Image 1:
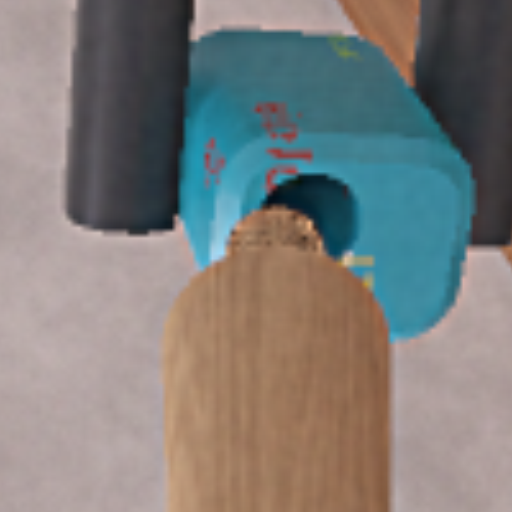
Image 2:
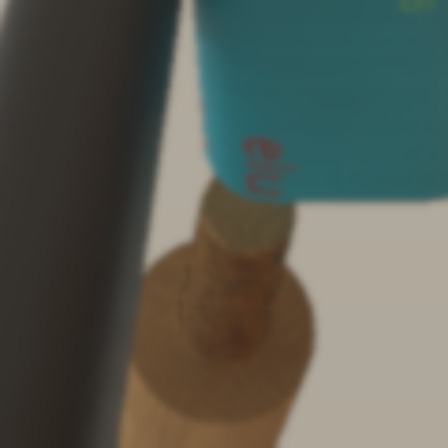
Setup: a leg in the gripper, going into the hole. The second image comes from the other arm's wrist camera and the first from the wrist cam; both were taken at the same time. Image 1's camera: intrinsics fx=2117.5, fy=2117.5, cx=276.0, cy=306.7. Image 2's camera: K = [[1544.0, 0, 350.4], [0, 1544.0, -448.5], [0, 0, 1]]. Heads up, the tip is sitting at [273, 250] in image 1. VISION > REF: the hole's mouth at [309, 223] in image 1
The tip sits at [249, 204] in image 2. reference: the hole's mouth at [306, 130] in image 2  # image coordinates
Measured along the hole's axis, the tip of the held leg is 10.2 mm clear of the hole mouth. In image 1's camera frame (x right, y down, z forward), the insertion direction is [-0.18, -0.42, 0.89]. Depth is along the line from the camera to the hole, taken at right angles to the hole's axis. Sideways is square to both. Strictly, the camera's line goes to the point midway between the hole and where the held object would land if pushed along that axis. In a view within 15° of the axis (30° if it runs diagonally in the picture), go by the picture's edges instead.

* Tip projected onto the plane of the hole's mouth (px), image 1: [256, 211]
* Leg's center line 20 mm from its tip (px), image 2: [224, 314]
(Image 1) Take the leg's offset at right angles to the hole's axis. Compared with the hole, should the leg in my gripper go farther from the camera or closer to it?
It should go farther from the camera.
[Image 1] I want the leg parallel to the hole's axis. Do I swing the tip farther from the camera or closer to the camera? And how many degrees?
4.1 deg closer
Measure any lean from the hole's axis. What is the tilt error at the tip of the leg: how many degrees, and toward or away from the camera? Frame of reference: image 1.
4.1° away from the camera
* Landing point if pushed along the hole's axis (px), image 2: [245, 139]
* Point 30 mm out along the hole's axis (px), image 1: [372, 349]
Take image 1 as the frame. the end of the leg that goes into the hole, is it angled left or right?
right
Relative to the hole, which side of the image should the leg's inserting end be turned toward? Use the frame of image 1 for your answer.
Left
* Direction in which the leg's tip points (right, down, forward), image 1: [-0.01, -0.42, 0.91]
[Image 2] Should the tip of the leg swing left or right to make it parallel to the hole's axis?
Left
